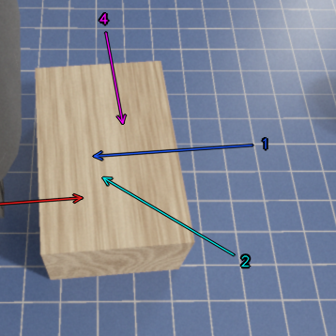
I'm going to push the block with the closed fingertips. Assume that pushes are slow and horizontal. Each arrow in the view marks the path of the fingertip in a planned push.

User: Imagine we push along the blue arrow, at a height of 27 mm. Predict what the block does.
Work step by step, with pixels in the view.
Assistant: The push goes from (252, 145) to (94, 156).
In the view, it goes mostly left.
The center of mass is at (106, 168). Projected to the push's height, it's at (107, 155).
The push's line passes through the center of mass.
Pushing left, through the center of mass, slides it with almost no turn.
Answer: It slides along with almost no turn.
